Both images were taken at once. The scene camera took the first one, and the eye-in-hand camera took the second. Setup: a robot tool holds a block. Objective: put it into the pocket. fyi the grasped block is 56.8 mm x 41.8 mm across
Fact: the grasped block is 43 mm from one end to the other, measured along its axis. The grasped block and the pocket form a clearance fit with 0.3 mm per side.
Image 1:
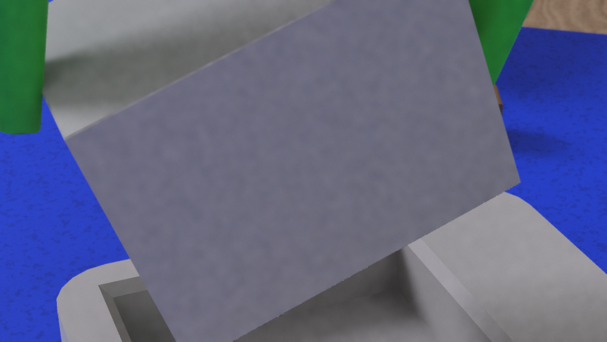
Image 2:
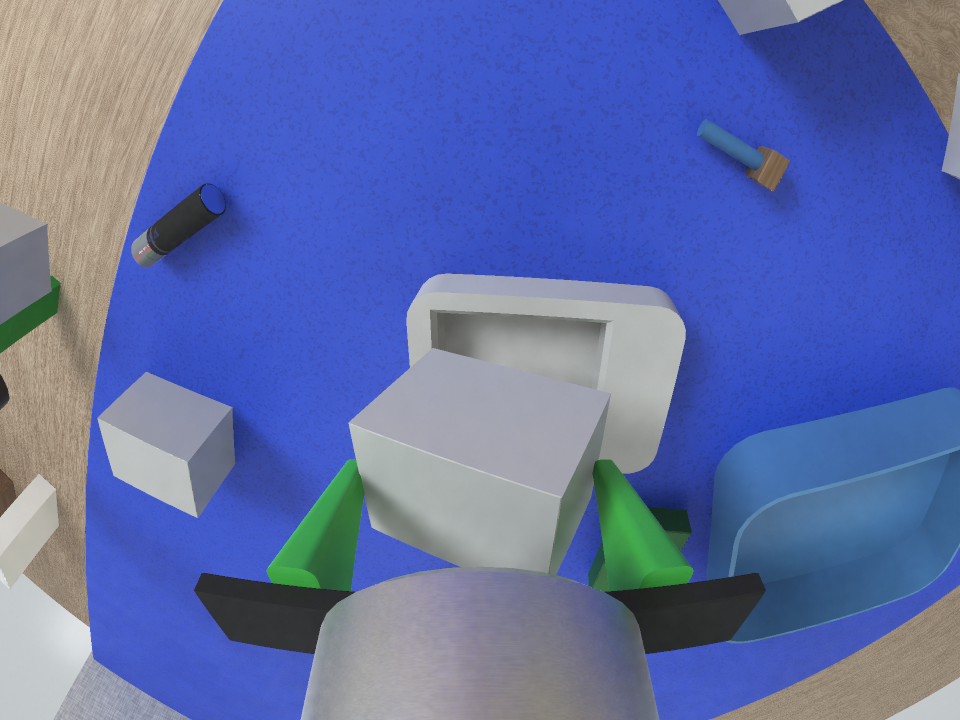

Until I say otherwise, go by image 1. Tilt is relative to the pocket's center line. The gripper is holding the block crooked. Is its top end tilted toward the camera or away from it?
toward

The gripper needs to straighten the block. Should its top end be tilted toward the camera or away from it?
away

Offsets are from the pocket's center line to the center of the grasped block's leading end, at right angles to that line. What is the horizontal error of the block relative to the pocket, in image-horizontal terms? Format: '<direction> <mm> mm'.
right 2 mm

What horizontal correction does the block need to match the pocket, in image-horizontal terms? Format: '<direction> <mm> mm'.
left 2 mm

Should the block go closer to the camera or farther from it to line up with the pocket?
Farther

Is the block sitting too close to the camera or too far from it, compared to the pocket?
Too close

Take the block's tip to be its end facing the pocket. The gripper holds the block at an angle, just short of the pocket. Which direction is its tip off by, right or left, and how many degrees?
Right, 18 degrees

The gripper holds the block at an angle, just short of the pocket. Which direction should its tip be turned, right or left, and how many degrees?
Left, 18 degrees
